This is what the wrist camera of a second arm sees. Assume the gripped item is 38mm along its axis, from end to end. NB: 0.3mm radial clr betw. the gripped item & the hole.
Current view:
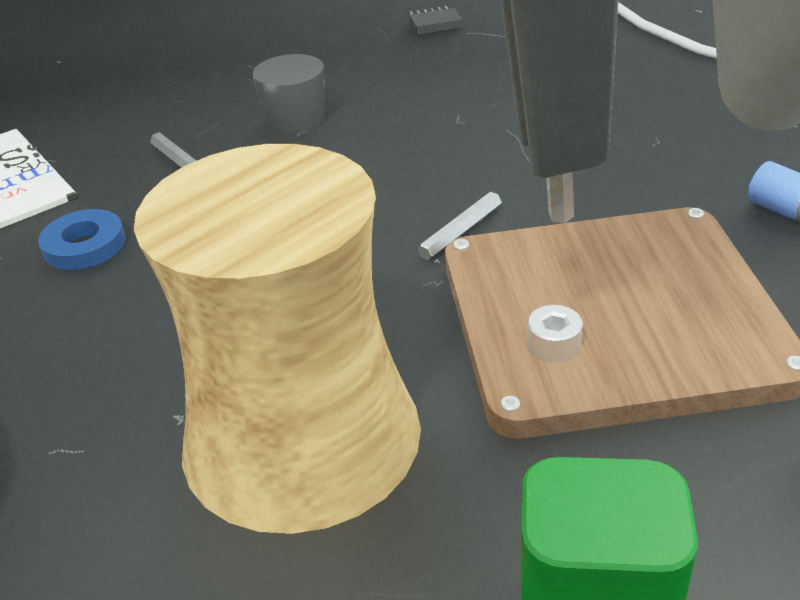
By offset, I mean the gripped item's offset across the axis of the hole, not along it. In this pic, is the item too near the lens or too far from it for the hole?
Too near
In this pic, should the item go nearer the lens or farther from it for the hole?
Farther
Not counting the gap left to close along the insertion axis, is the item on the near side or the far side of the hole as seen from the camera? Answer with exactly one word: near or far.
near
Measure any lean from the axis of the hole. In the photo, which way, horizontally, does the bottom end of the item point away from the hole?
Right
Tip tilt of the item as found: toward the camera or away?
As found, the tip is tilted 11° away from the camera.
